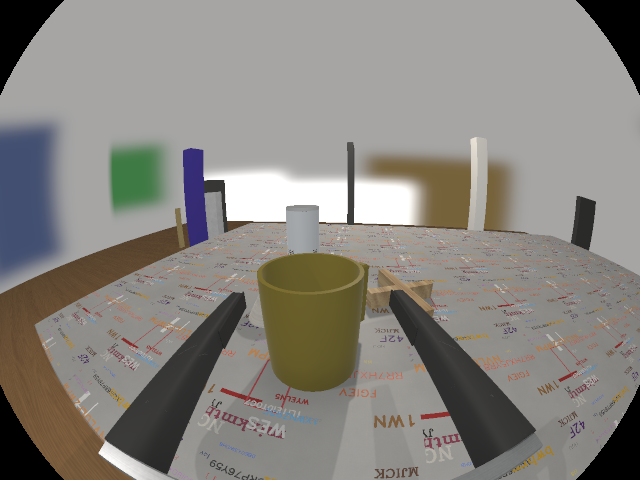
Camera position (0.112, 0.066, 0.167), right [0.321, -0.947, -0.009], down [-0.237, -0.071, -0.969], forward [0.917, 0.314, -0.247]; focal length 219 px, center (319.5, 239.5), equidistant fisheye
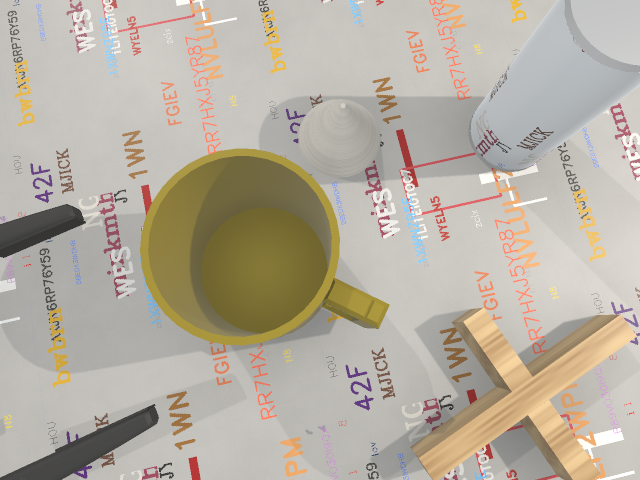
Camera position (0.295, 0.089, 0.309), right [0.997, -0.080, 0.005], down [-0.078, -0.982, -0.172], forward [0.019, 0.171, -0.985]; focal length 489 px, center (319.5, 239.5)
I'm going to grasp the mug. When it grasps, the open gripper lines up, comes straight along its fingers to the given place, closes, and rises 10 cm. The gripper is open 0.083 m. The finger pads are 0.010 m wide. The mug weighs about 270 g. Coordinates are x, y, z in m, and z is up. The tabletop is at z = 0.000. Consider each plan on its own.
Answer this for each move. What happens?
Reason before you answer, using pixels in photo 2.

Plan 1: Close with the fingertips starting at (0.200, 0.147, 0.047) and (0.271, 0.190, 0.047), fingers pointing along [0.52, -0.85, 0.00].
Open fingertips: (135, 233) and (260, 148)
Their height above the table: 0.047 m
Way in: clear.
Between the pads: nothing. They close 0.008 m short of it.
Answer: The fingers miss it, and close on air.

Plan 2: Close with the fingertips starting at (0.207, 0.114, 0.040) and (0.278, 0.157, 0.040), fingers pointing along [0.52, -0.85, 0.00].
Open fingertips: (153, 293) and (277, 207)
Their height above the table: 0.040 m
Way in: a finger hits the mug at (263, 185).
Answer: A finger hits the mug on the way in.
